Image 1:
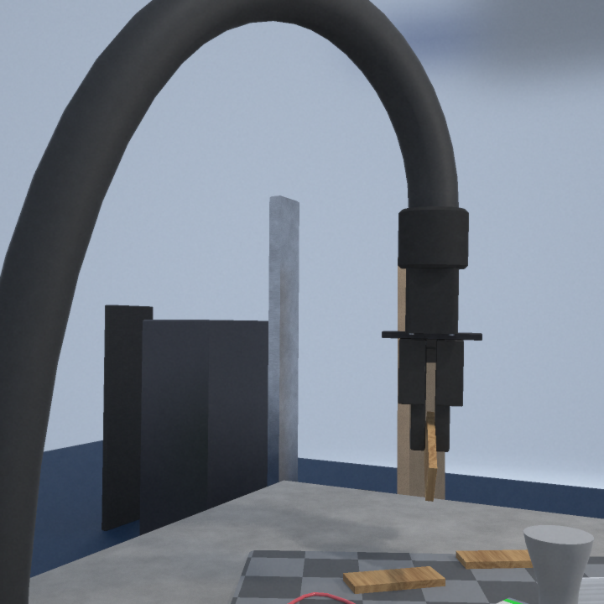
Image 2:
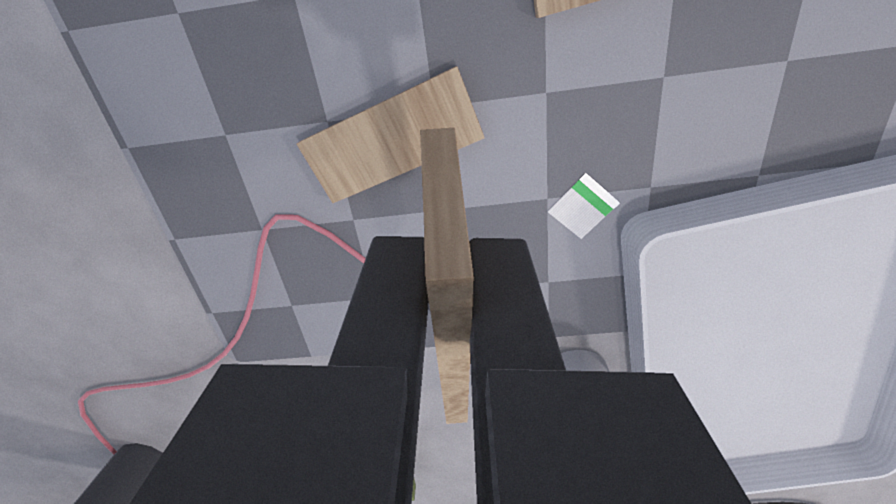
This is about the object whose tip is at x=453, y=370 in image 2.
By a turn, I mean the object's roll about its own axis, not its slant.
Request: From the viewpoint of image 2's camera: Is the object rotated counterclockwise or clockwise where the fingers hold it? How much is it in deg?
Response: counterclockwise, 5°
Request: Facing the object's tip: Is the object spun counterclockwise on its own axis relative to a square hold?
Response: no
